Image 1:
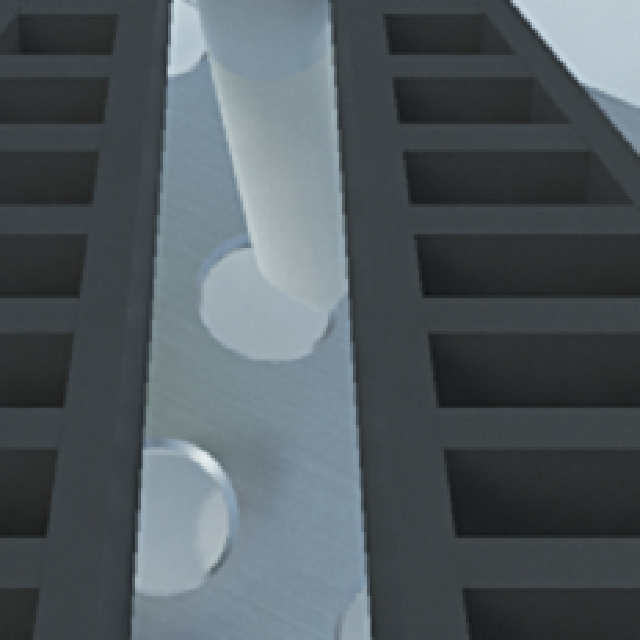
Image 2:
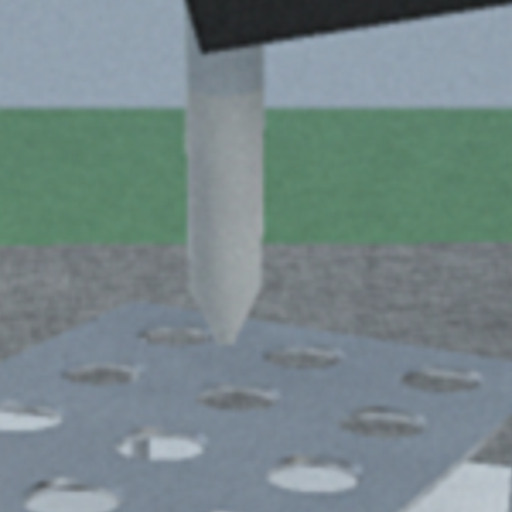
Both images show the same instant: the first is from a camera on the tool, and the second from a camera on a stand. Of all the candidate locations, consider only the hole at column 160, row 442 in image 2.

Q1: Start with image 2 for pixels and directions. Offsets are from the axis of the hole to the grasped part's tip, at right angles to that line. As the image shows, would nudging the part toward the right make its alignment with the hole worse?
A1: Yes
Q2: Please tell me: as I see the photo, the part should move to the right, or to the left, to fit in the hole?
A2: To the left
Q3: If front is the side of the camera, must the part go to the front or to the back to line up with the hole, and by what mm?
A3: To the front, 3.0 mm.
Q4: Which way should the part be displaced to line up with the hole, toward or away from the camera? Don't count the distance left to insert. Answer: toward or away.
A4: toward
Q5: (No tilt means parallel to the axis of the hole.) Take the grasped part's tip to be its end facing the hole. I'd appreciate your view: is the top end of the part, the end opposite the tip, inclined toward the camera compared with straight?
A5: Yes
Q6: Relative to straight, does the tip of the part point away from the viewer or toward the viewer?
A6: away
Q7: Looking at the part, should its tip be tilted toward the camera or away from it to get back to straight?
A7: toward
